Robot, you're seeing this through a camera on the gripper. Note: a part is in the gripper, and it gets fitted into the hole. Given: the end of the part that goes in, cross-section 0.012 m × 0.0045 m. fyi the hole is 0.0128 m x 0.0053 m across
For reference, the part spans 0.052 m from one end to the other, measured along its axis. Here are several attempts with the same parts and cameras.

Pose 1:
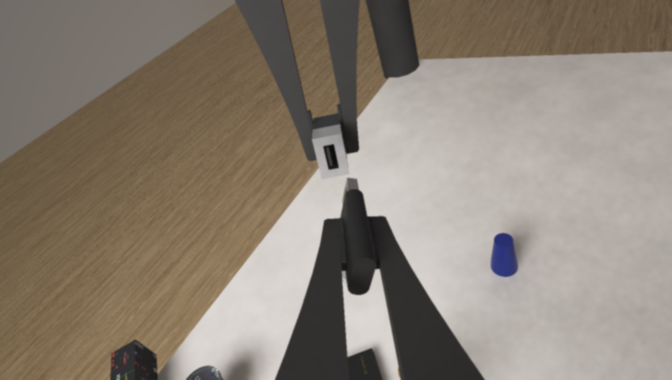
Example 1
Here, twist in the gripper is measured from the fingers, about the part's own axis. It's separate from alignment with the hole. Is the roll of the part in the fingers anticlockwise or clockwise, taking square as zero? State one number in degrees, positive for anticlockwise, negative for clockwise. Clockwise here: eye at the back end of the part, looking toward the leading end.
-12

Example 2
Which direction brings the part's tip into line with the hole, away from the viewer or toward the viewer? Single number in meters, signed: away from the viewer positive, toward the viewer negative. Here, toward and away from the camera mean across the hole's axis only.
-0.0054

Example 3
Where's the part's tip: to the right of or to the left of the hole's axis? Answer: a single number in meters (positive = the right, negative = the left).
0.0068

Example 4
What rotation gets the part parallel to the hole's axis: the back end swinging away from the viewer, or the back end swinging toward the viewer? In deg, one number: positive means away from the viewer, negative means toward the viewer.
-3
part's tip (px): (349,189)
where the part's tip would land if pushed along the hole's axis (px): (346,166)
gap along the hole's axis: 0.0236 m

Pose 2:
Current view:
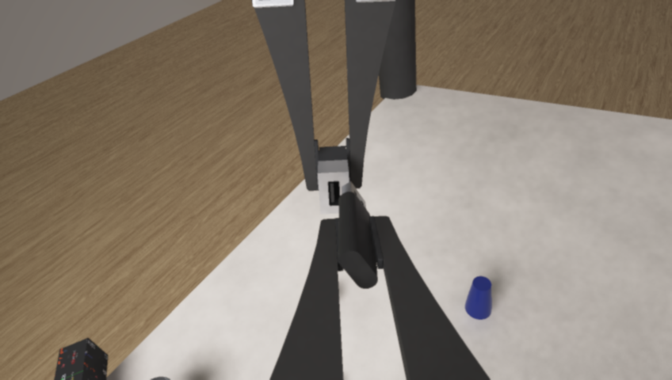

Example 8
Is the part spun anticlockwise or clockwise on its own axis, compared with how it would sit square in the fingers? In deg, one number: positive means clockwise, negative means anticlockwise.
-31

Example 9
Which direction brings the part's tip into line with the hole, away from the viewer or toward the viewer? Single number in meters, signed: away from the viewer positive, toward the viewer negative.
0.0037

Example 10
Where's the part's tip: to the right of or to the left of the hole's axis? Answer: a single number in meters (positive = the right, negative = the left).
0.0086

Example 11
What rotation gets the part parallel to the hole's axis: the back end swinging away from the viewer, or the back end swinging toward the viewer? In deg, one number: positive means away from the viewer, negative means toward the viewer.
2
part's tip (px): (353,194)
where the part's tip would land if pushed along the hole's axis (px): (352,184)
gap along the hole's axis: 0.0085 m

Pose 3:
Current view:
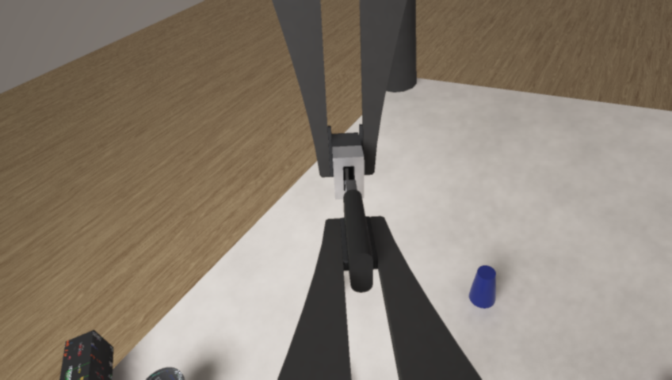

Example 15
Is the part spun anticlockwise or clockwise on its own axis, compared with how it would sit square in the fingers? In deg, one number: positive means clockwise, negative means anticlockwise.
0

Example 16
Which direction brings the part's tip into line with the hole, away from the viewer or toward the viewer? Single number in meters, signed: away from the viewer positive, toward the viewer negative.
0.0000

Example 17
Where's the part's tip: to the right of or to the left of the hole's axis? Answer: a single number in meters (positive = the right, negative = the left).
0.0000

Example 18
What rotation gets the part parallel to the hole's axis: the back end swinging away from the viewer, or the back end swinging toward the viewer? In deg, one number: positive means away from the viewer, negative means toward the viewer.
0
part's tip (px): (350,192)
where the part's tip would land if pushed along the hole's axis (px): (349,178)
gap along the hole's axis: 0.0125 m

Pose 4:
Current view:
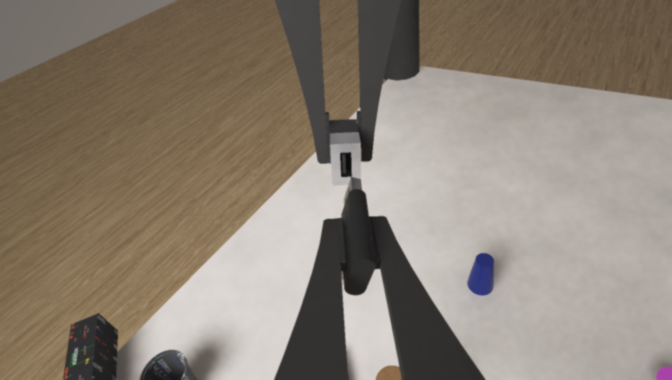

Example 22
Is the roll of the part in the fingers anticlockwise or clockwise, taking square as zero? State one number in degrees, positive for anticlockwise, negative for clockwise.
-17

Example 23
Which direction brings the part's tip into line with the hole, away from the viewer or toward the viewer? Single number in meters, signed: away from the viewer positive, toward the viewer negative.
-0.0029

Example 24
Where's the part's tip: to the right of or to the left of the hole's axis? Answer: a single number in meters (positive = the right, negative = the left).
0.0015

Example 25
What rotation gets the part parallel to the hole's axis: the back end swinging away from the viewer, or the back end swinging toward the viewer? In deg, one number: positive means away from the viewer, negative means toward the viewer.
-2
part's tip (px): (352,189)
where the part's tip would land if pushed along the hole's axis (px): (349,170)
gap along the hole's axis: 0.0176 m

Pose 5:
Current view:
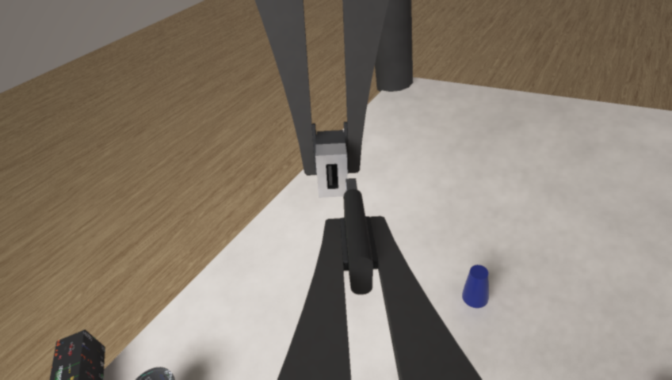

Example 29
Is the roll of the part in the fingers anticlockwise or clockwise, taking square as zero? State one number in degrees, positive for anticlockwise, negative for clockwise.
0

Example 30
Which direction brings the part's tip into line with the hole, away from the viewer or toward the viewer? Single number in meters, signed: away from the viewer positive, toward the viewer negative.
-0.0013

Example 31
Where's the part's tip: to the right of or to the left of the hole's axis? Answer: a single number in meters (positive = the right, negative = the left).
0.0076

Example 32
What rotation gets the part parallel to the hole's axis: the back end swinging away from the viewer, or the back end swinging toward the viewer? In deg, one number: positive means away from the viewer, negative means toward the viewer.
-3
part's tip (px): (350,190)
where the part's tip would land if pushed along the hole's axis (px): (349,177)
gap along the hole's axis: 0.0116 m

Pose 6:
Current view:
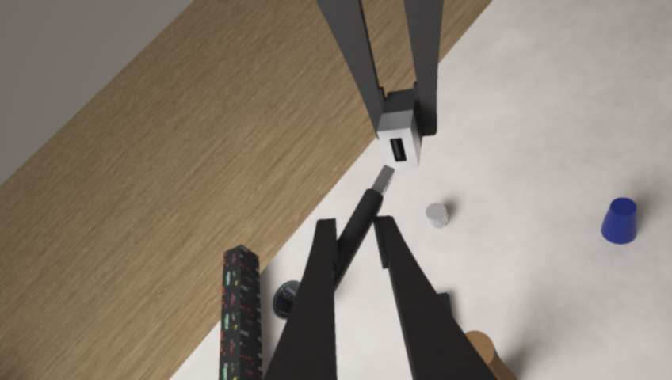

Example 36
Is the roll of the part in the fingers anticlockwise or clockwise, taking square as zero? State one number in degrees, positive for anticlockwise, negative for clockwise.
1

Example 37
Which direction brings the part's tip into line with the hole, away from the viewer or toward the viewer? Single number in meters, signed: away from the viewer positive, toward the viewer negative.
0.0012

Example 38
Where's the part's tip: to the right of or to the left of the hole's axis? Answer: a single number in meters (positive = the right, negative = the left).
-0.0022

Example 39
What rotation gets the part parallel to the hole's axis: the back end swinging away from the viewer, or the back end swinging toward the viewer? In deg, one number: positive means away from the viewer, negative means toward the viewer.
-22
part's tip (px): (388,172)
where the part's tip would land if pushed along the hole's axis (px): (393,147)
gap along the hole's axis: 0.0160 m

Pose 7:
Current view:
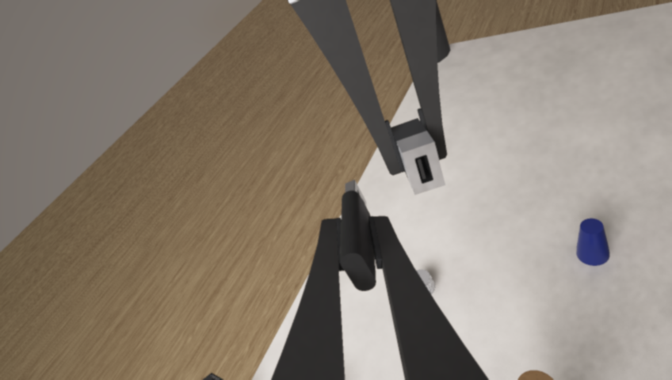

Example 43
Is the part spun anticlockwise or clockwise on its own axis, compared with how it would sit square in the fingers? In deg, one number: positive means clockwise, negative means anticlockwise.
-24

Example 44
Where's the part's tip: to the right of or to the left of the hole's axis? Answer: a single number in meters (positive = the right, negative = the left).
-0.0301

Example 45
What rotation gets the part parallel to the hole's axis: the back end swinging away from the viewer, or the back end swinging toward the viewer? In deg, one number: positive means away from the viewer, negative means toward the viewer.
1
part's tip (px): (355,192)
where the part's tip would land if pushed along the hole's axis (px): (355,191)
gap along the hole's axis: 0.0011 m

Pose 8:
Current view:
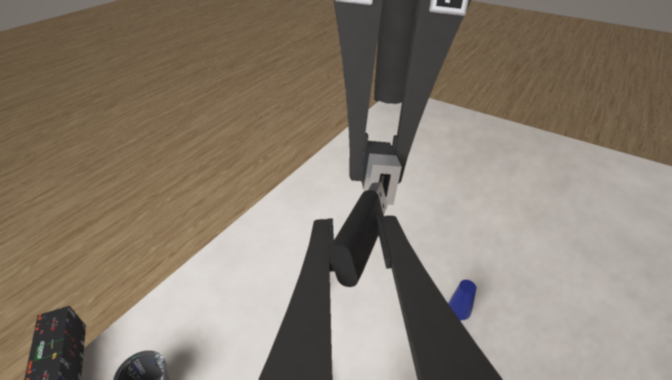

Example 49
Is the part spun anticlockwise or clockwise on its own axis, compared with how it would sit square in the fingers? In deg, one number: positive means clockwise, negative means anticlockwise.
-13

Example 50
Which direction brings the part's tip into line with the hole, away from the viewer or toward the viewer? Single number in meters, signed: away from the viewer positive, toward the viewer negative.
0.0084

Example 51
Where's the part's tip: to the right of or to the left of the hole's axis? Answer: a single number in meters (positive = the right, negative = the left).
-0.0029

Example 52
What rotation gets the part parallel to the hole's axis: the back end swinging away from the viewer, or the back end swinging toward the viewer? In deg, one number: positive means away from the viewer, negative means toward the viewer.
10
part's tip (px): (379,194)
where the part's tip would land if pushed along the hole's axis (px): (373,172)
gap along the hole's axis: 0.0212 m
